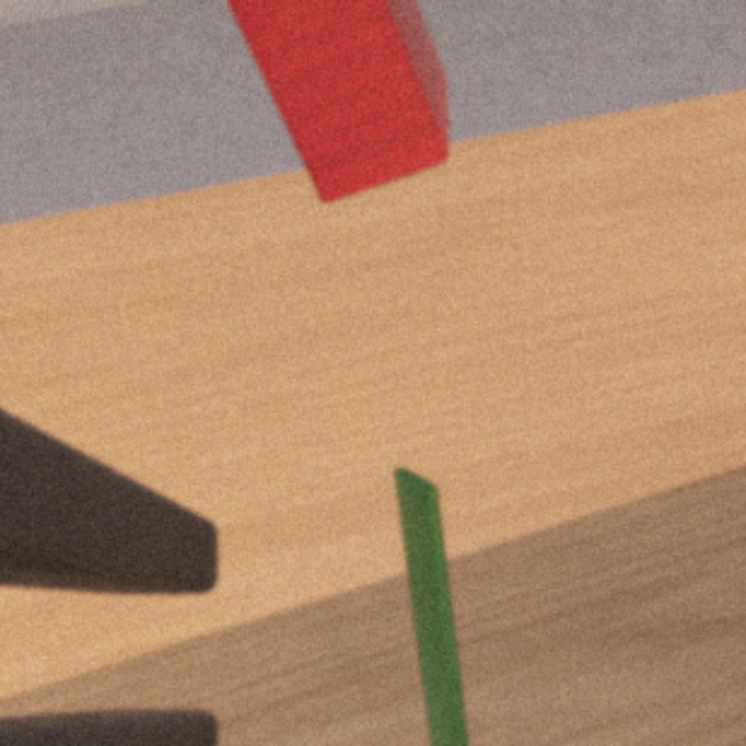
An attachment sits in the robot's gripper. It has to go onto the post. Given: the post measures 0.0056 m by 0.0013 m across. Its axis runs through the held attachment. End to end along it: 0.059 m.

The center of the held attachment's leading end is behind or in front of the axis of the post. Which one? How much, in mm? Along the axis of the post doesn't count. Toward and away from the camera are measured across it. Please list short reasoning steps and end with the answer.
Leading end at [387, 141], post at [415, 479]
Gap along the axis ≈ 26.1 mm
Pushed straight on, it lands at [426, 456]
Its miss has a component of 21.2 px away from the viewer
Scale that way ≈ 5.34 px/mm
Offset = 21.2 / 5.34 = 4.0 mm
=> Behind, 4.0 mm
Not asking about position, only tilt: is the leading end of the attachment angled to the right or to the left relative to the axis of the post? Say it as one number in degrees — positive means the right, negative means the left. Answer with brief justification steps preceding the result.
Leading end at [387, 141]
10 mm back along its center line: [333, 17]
If it were straight, that would be at [369, 2]
The difference has a component of 37.7 px to the left
At about 14.01 px/mm, that's 37.7 / 14.01 = 2.7 mm
Its tail end leans asin(2.7 / 10) = 16° that way, so its leading end points to the right
=> 16
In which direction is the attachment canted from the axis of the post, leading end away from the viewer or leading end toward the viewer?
Away
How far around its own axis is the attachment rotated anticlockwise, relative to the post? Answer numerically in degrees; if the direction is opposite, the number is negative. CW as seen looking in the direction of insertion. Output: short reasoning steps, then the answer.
Across its leading end, its midline runs from [325, 162] to [450, 118]
Matched to the post, that would run from [335, 176] to [438, 105]
So it's rolled about 36° clockwise
=> -36
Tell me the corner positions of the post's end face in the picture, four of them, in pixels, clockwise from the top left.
[390, 470], [403, 465], [440, 487], [427, 492]
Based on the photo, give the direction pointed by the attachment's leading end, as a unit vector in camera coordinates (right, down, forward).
[0.33, 0.70, 0.64]
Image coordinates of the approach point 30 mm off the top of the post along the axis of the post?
[366, 104]
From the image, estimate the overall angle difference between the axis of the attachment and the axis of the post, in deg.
18°
